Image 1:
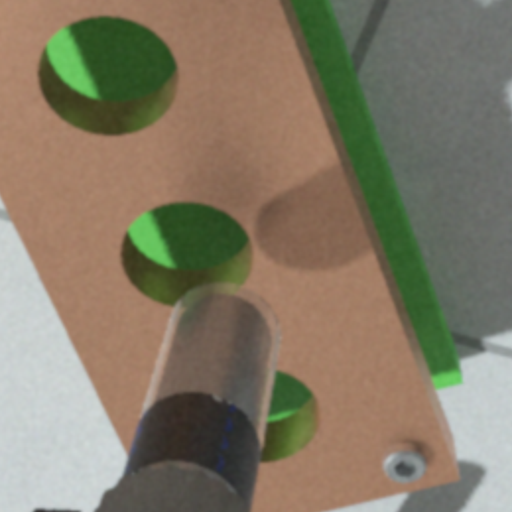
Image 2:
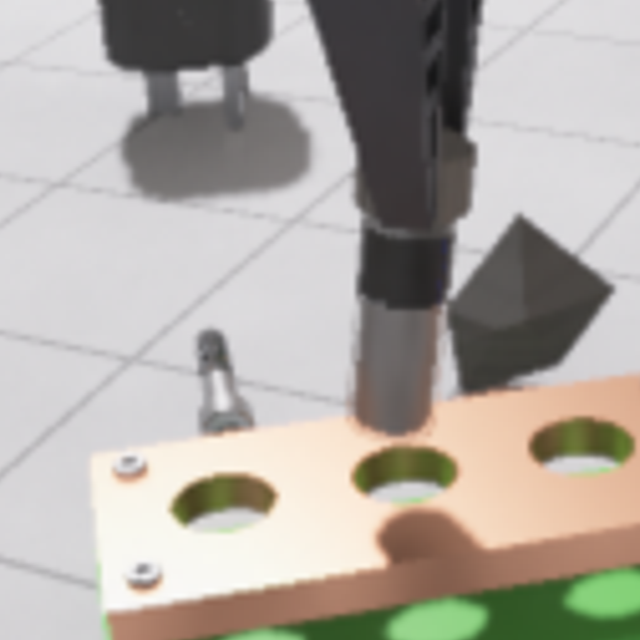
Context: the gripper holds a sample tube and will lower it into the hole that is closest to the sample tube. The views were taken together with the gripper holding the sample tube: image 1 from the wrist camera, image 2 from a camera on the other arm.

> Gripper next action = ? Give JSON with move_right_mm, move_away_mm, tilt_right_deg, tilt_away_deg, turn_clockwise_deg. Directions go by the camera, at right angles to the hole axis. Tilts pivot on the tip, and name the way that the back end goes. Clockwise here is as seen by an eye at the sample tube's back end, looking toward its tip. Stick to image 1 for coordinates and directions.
{"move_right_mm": -4.8, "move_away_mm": -0.3, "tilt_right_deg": 7, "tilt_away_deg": 7, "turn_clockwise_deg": 0}
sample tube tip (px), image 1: (226, 327)
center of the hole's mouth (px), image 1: (187, 256)
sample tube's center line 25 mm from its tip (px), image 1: (187, 489)
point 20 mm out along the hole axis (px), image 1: (176, 386)
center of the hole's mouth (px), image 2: (404, 473)
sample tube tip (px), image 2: (390, 425)
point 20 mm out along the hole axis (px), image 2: (395, 346)
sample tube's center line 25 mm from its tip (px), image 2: (406, 249)
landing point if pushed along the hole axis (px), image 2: (395, 492)
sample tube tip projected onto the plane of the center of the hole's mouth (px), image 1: (229, 260)
